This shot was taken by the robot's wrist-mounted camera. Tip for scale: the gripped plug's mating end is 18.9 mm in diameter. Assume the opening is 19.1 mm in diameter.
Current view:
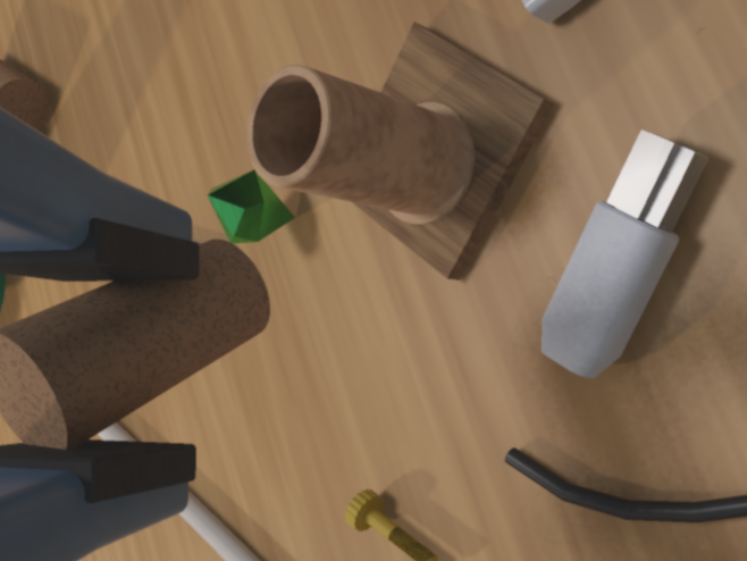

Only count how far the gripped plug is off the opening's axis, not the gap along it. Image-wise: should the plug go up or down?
Up
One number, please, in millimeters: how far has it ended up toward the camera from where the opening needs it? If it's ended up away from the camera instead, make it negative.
+13.8 mm
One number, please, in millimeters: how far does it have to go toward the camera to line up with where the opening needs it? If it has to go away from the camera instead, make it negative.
-13.8 mm
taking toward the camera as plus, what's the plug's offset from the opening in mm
+13.8 mm
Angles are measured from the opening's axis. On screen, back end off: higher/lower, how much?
Lower, 26°
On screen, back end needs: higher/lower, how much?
Higher, 26°
